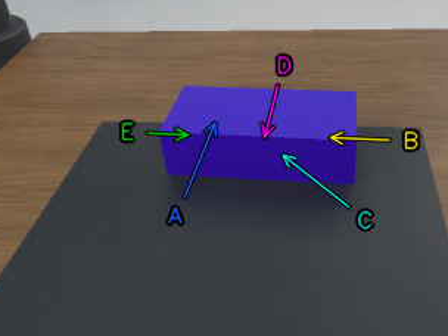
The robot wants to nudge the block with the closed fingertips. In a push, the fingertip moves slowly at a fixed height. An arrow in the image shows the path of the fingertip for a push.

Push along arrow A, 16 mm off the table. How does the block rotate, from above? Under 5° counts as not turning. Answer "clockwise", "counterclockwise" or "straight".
clockwise
